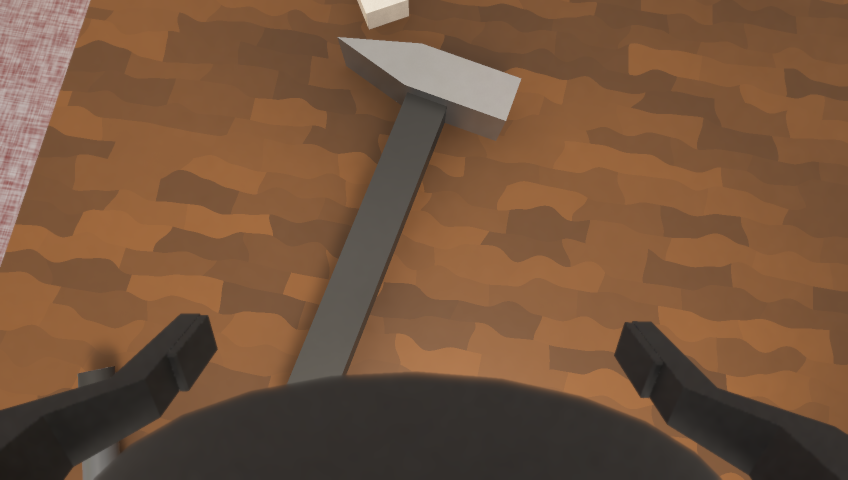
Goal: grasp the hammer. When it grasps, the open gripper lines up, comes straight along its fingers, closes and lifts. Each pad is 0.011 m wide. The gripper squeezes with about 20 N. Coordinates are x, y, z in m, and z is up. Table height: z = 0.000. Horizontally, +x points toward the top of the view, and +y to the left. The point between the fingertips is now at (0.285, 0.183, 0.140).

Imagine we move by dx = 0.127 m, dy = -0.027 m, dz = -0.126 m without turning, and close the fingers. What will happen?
It's held firmly, and lifts cleanly.
